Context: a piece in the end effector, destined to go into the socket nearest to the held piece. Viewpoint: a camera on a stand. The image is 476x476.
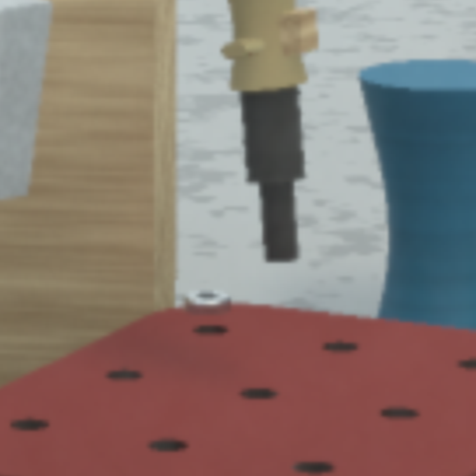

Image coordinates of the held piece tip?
[282, 260]
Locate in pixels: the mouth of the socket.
[258, 393]
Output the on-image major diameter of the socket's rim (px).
39
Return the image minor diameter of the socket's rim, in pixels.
11
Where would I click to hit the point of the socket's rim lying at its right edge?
[278, 394]
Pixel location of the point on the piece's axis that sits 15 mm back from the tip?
[272, 127]
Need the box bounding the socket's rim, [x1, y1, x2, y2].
[239, 388, 277, 399]
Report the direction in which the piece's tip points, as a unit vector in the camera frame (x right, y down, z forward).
[0.10, 0.97, 0.22]
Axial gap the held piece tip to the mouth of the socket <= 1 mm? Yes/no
no
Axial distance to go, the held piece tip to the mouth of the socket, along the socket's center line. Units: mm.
16 mm
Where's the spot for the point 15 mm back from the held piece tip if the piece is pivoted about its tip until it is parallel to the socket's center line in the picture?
[284, 128]
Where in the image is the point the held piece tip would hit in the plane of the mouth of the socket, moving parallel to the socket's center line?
[279, 397]
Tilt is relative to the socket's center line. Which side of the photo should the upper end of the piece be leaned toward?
The right.
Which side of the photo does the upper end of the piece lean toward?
The left.
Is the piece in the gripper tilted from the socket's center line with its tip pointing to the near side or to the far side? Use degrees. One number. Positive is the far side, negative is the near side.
-5
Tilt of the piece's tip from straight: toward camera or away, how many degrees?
Toward, 5°
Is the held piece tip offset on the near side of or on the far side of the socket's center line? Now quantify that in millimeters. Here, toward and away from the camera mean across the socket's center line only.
1 mm to the near side
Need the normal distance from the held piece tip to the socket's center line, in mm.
3
